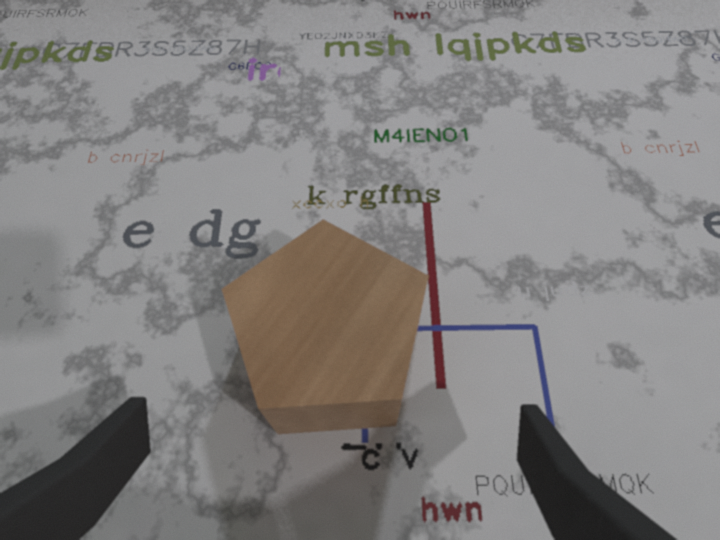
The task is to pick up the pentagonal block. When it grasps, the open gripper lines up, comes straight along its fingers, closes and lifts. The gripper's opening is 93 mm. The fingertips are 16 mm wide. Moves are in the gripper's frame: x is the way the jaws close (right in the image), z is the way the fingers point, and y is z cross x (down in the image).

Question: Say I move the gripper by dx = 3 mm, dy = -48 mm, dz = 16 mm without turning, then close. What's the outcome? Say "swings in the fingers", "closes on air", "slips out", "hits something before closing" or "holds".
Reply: closes on air

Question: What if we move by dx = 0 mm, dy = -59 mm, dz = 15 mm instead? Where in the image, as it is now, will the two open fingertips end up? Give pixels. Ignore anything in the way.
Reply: (155, 187) and (519, 190)

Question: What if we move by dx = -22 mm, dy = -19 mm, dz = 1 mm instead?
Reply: (57, 351) and (432, 357)

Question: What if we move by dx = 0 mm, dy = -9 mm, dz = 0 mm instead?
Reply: (146, 391) and (520, 398)
